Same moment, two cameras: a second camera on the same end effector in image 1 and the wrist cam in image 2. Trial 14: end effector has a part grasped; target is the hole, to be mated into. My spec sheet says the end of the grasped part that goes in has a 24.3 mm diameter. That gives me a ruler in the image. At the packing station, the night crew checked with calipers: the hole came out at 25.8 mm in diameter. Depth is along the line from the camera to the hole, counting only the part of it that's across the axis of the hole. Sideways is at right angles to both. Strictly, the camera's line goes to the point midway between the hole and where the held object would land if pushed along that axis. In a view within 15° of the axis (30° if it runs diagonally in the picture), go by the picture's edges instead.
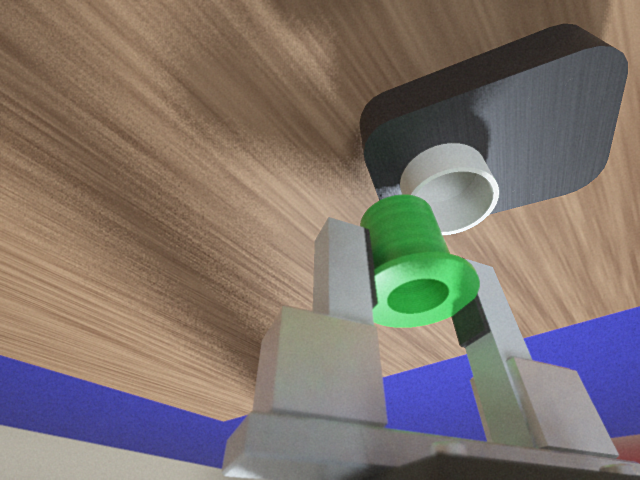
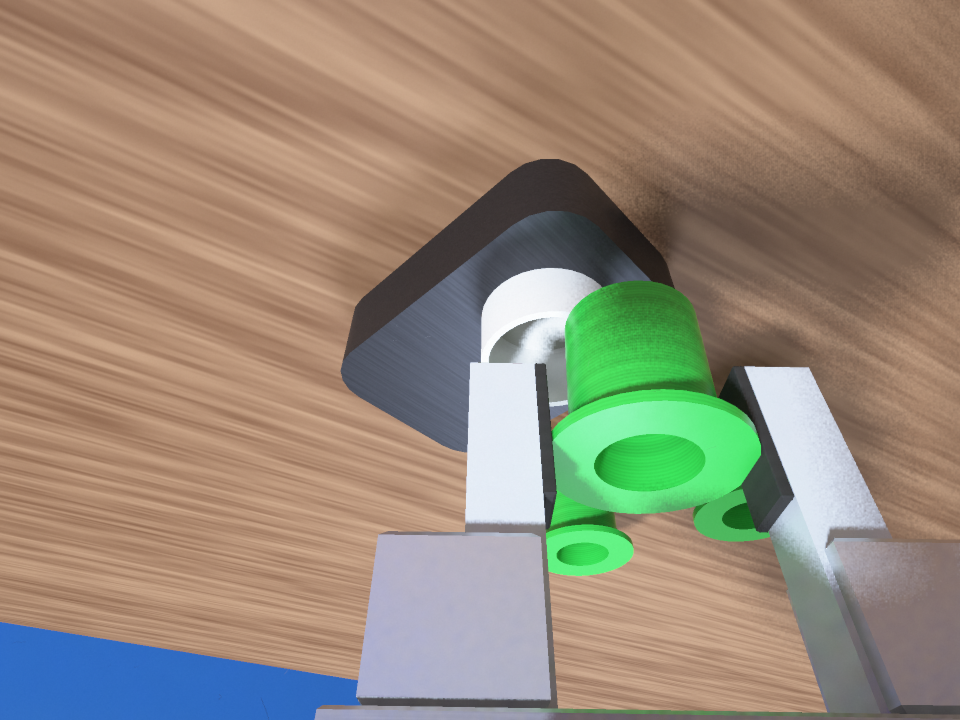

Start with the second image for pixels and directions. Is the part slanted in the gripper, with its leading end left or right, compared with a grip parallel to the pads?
Right
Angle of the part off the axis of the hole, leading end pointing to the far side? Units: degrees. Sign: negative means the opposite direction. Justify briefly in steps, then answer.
If it were straight, the part would be seen about 45° from end-on
It's seen about 46° from end-on
Its tail end leans 46 - 45 = 1° to the far side, so its leading end points to the near side
Final answer: -1
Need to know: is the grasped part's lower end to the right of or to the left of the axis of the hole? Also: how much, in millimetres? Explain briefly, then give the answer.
Leading end at (629, 329), hole at (550, 362)
Gap along the axis ≈ 2.4 mm
Pushed straight in, it lands at (627, 320)
Its miss has a component of 82.2 px right
Scale that way ≈ 5.1 px/mm
Offset = 82.2 / 5.1 = 16.1 mm
Final answer: Right, 16.1 mm
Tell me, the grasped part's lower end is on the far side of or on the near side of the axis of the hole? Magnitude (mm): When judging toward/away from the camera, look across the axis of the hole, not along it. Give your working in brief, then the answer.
The second image: leading end at (629, 329), hole at (550, 362)
The first image: leading end at (396, 223), hole at (451, 204)
Let g be the gap along the axis, d the offset away from the second image's camera, and s the offset to the right in the second image
s ≈ 16.1 mm
In the second image it looks -5.0 mm out along the axis: 0.74 g + 0.67 d - 0.06 s = -5.0
In the first image it looks -0.5 mm out along the axis: 0.7 g - 0.56 d - 0.43 s = -0.5
Solving: g = 2.3 mm, d = -8.6 mm
Final answer: Near side, 8.6 mm
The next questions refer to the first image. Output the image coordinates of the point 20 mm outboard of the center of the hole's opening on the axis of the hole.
(468, 250)
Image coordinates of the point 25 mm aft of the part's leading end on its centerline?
(413, 283)
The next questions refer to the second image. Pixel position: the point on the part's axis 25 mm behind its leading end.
(645, 440)
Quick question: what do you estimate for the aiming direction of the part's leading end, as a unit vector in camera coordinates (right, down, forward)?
[0.06, -0.75, 0.66]
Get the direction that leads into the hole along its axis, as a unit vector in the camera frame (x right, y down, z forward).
[0.01, -0.73, 0.68]
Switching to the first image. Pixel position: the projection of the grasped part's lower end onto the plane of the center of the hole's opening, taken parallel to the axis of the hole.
(395, 218)
